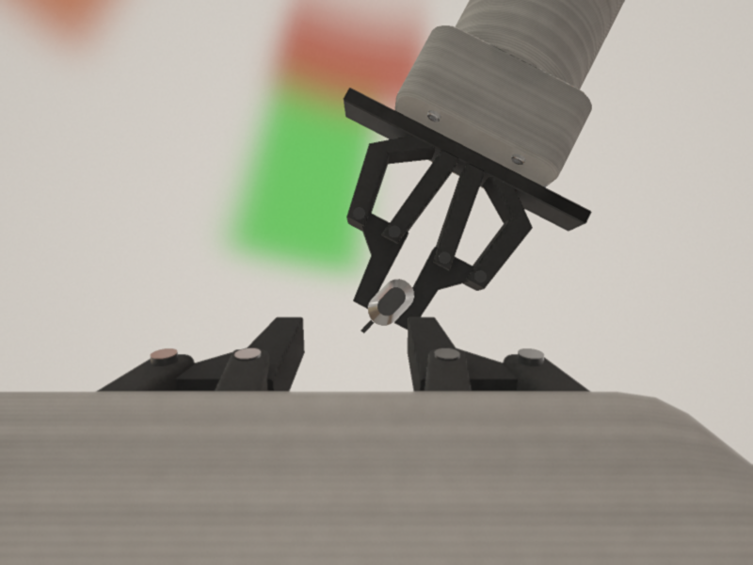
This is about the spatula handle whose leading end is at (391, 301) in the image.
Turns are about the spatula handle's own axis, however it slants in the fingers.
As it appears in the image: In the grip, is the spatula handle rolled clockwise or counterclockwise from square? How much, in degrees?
Clockwise, 16°
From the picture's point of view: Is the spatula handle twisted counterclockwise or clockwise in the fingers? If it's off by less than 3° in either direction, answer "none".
Clockwise
